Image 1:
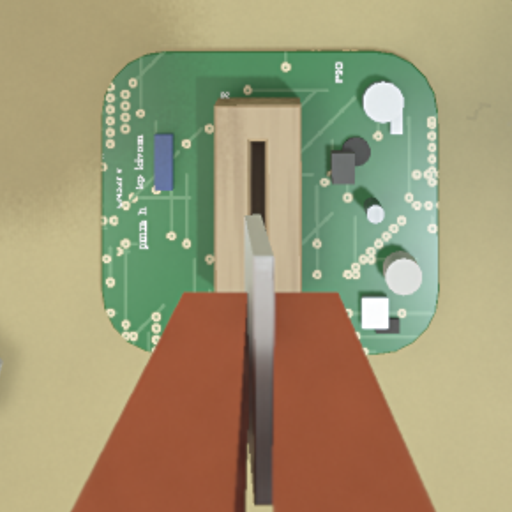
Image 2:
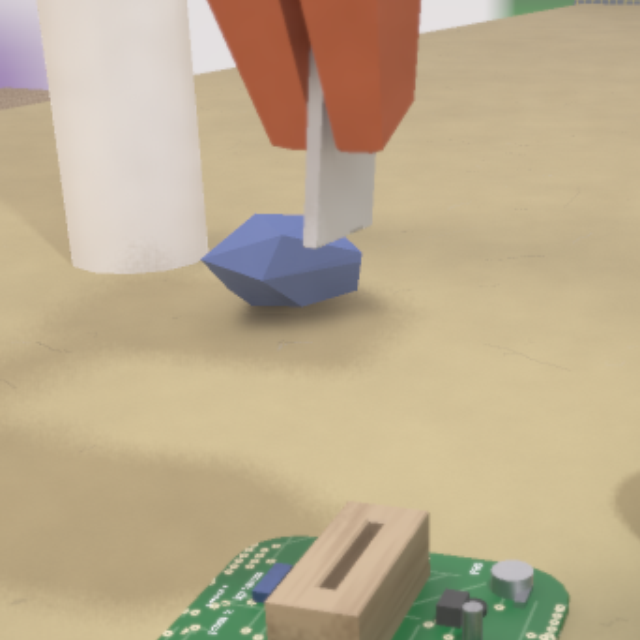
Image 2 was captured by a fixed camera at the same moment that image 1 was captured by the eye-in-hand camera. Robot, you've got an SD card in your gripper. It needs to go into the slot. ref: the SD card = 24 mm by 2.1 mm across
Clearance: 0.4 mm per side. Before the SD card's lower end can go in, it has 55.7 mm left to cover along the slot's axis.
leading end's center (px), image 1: (252, 308)
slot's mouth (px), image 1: (258, 209)
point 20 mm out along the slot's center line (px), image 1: (255, 234)
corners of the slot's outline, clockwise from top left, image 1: (249, 141), (265, 141), (266, 276), (250, 276)
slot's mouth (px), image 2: (352, 551)
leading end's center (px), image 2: (339, 236)
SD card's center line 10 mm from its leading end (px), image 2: (342, 170)
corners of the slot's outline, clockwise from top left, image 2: (368, 519), (384, 521), (334, 588), (317, 585)
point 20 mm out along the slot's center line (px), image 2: (348, 445)
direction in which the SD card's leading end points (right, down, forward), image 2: [-0.07, 0.94, 0.32]
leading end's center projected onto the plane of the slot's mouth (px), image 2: (352, 555)
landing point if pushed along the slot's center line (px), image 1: (260, 215)
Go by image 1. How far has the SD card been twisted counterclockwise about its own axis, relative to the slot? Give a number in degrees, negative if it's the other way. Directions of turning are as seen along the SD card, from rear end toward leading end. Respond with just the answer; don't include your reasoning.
0
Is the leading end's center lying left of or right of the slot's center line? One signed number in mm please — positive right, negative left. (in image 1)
0.4
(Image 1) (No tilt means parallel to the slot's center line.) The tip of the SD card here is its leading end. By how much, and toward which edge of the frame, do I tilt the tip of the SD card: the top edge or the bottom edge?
5° toward the top edge
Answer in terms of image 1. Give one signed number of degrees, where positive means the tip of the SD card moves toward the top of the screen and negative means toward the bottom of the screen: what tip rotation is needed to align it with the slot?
5
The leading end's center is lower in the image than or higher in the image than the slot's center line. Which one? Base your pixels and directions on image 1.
lower
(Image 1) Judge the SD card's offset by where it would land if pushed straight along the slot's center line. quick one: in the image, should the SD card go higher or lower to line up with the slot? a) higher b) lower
a
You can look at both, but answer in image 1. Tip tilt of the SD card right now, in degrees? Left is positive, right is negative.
+3°
